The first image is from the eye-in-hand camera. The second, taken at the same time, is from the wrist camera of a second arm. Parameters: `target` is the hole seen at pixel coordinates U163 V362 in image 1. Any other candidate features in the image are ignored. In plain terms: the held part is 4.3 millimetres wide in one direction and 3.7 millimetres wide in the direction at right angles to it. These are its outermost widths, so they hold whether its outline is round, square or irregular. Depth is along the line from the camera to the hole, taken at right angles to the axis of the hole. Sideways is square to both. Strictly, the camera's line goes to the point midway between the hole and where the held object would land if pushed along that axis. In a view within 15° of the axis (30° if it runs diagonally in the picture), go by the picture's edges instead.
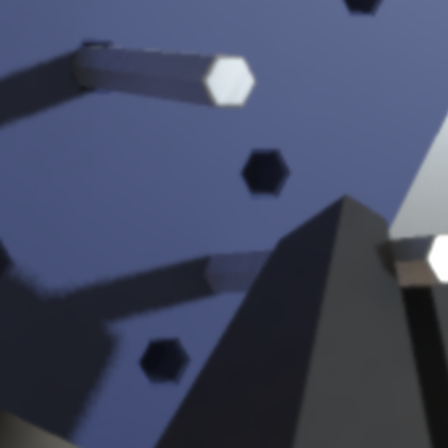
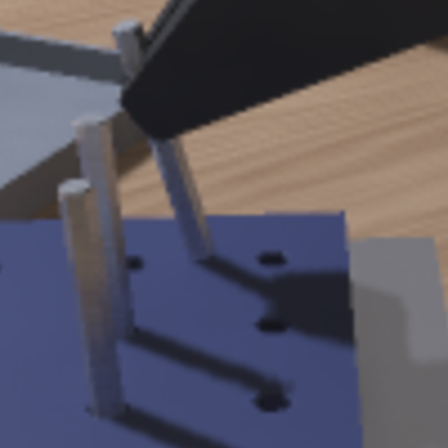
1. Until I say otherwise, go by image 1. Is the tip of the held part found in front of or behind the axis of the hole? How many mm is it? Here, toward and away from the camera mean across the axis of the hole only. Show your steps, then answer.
Image 1: tip at (221, 273), hole at (163, 362)
Image 2: tip at (203, 255), hole at (273, 258)
Let g be the gap along the axis, d the offset away from image 1's camera, and s the offset downward in image 1
s ≈ -10.3 mm
In image 1 it looks 0.4 mm out along the axis: 0.43 g + 0.9 d + 0.08 s = 0.4
In image 2 it looks 1.0 mm out along the axis: 0.89 g + 0.45 d = 1.0
Solving: g = 0.6 mm, d = 1.1 mm
Final answer: behind, 1.1 mm
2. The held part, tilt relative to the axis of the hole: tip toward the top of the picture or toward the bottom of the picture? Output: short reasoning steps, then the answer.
Tip at (221, 273)
30 mm back along its center line: (408, 261)
If it were straight, that would be at (380, 334)
The difference has a component of 78.7 px toward the top of the picture
At about 12.72 px/mm, that's 78.7 / 12.72 = 6.2 mm
Its rear end leans asin(6.2 / 30) = 12° that way, so its tip points toward the bottom of the picture
Final answer: down
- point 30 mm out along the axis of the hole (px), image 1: (309, 446)
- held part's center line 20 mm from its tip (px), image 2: (161, 130)
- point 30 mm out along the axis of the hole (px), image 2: (260, 59)
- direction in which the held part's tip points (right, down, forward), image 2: [0.19, 0.77, 0.61]
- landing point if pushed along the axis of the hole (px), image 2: (203, 258)
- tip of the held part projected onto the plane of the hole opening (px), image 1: (219, 272)
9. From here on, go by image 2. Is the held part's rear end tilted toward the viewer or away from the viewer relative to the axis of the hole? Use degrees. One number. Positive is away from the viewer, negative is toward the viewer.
0
